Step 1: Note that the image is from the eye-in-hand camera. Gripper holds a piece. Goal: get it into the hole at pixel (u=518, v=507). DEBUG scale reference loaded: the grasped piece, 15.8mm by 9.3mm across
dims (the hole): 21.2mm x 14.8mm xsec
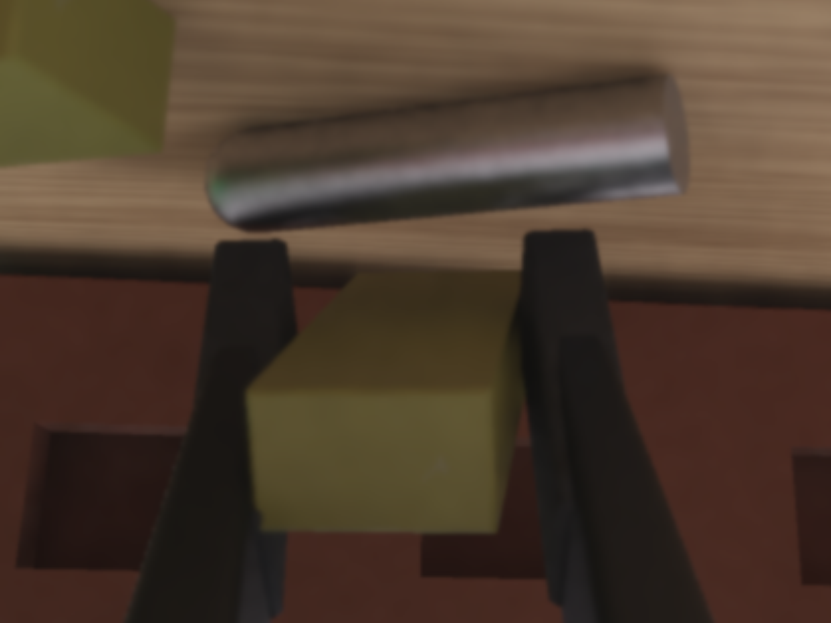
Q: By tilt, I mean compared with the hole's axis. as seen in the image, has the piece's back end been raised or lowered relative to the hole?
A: it's been lowered.
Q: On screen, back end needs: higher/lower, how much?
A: Higher, 25°
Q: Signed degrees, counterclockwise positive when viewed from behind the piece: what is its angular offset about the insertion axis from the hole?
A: +4
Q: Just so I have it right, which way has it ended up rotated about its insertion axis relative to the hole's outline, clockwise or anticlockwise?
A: Anticlockwise
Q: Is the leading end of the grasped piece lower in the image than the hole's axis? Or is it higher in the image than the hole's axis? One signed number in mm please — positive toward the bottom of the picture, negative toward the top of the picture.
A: -15.4
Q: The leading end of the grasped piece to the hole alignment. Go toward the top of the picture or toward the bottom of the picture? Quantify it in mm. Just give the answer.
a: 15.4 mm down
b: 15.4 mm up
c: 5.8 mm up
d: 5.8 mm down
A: a
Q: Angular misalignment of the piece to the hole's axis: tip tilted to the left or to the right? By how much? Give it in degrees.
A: 13 deg right
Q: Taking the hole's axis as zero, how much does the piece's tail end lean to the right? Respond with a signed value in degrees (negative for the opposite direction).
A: -13
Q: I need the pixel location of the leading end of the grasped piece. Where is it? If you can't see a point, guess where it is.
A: (444, 319)
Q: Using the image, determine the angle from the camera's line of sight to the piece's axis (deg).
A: 16
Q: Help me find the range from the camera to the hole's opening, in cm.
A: 14.1 cm
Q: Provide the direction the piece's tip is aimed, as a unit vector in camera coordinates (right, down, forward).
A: [0.13, -0.08, 0.99]
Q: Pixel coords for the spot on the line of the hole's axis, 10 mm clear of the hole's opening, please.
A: (535, 502)
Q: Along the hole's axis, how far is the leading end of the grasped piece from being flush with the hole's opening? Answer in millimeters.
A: Unclear when looking along the axis: about 15 to 30 mm. A side view would settle it.
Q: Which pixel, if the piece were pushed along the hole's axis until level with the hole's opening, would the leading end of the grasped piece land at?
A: (419, 363)
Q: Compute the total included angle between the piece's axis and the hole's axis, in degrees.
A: 28
